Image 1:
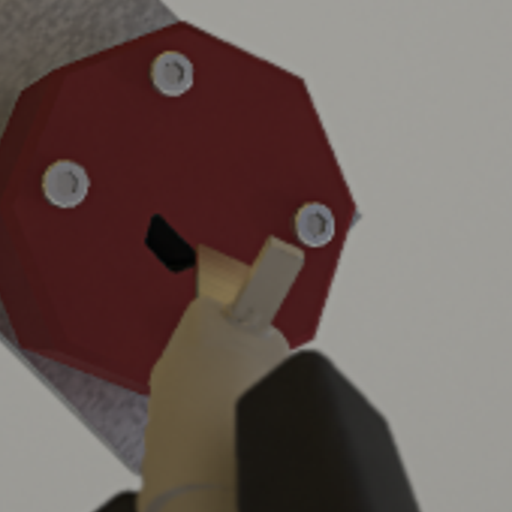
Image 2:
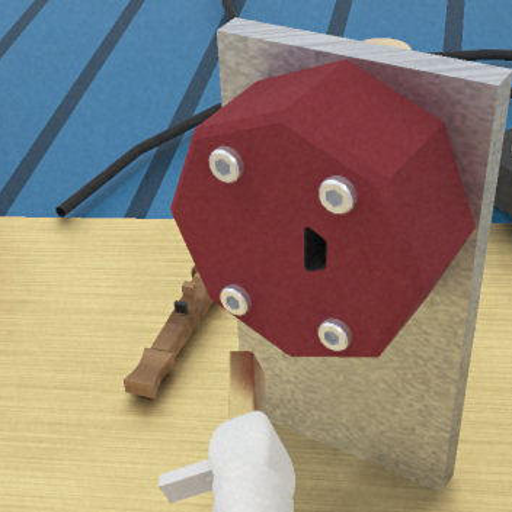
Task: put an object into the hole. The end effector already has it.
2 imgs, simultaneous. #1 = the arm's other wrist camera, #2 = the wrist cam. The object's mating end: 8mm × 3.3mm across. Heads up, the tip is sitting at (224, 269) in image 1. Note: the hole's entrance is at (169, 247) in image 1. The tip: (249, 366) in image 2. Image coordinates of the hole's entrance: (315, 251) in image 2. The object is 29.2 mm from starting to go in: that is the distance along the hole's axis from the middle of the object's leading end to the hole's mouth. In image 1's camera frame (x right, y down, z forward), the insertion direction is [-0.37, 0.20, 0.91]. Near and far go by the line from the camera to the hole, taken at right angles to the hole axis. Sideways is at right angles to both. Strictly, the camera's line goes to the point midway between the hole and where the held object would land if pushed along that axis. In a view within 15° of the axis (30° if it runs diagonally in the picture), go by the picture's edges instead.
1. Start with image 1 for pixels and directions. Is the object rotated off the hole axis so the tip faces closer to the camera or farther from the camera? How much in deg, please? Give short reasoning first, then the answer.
Tip at (224, 269)
30 mm back along its center line: (224, 419)
If it were straight, that would be at (353, 257)
The difference has a component of 122.8 px closer to the camera
At about 10.58 px/mm, that's 122.8 / 10.58 = 11.6 mm
Its rear end leans asin(11.6 / 30) = 23° that way, so its tip points farther from the camera
Final answer: Farther, 23 degrees
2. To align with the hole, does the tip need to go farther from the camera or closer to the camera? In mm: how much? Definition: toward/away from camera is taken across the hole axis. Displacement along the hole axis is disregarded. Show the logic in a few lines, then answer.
Image 1: tip at (224, 269), hole at (169, 247)
Image 2: tip at (249, 366), hole at (315, 251)
Let g be the gap along the axis, d the offset away from image 1's camera, and s the offset downward in image 1
s ≈ 3.3 mm
In image 1 it looks 5.5 mm out along the axis: 0.34 g + 0.94 d - 0.03 s = 5.5
In image 2 it looks 18.4 mm out along the axis: 0.7 g - 0.06 d - 0.71 s = 18.4
Solving: g = 29.2 mm, d = -4.6 mm
Final answer: Farther, 4.6 mm
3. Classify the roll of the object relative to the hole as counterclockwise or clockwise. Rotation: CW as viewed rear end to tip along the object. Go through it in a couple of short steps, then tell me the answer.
Across its tip, its midline runs from (191, 254) to (256, 284)
Matched to the hole, that would run from (199, 244) to (248, 294)
So it's rolled about 22° counterclockwise
Final answer: Counterclockwise
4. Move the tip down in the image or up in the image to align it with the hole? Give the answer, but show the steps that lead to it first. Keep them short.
Tip at (224, 269), hole at (169, 247)
Gap along the axis ≈ 29.2 mm
Pushed straight in, it lands at (138, 277)
Its miss has a component of 26.1 px down in the image
Scale that way ≈ 7.9 px/mm
Offset = 26.1 / 7.9 = 3.3 mm
Final answer: Up
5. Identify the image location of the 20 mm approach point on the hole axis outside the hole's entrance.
(227, 238)
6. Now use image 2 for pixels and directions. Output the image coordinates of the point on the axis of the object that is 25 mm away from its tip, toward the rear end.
(253, 488)
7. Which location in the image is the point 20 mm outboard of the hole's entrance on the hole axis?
(250, 318)
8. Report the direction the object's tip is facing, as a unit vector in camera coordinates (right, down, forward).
[0.03, -0.63, 0.77]
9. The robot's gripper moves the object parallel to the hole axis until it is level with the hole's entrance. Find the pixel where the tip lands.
(345, 263)
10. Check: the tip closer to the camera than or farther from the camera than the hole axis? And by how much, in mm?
Closer, 2.8 mm
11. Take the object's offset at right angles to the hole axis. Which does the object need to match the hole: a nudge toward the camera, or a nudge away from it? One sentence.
It needs a nudge away from the camera.
